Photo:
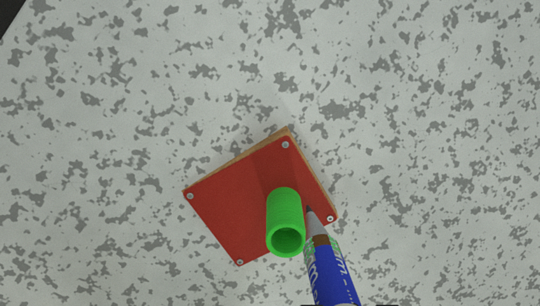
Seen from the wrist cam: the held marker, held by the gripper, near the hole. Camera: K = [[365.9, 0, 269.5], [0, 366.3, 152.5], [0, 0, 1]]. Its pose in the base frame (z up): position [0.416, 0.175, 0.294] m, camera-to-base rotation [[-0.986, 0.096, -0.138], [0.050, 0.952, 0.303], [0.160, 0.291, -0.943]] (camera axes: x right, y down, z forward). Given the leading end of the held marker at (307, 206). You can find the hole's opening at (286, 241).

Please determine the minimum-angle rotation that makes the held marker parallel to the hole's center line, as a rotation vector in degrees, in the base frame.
[0, 4, 0]

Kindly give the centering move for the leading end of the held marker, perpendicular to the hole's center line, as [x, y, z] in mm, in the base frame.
[12.6, 40.9, -5.7]

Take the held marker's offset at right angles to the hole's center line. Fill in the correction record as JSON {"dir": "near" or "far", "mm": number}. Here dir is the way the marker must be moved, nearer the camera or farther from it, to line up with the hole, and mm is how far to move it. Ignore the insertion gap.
{"dir": "far", "mm": 39.9}

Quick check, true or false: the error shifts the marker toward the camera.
True

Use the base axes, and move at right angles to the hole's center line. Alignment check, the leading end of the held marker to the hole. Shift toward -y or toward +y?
+y

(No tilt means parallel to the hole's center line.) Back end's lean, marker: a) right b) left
a

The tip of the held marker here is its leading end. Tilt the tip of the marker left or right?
Right
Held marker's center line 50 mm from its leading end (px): (323, 259)
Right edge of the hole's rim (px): (302, 239)
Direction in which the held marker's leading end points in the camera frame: [-0.06, -0.39, 0.92]
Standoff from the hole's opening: 21.5 mm
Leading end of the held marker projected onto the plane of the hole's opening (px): (304, 189)
